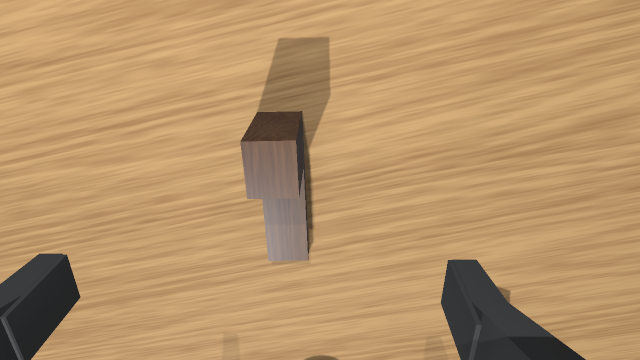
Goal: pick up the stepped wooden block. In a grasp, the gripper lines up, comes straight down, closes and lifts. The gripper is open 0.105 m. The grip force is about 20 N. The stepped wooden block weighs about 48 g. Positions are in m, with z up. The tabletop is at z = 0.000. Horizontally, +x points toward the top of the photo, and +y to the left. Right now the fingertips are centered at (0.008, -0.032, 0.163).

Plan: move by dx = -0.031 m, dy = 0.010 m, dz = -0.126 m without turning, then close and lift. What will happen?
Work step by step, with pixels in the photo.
Open fingertips: (189, 182) and (365, 184)
Their height above the table: 0.037 m
Way in: clear.
The fingers overlap it by 0.018 m from their tips.
Width at the pads: 0.028 m
Once gripped, the pads press on it head-on.
Weight: about 48 g
Center of mass: (279, 173), 0.002 m horizontally from the middle of where it's gripped
The pads can hold that.
Answer: It's held firmly, and lifts cleanly.

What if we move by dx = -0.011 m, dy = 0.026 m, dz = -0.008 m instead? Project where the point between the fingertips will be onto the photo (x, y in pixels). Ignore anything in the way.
(180, 289)
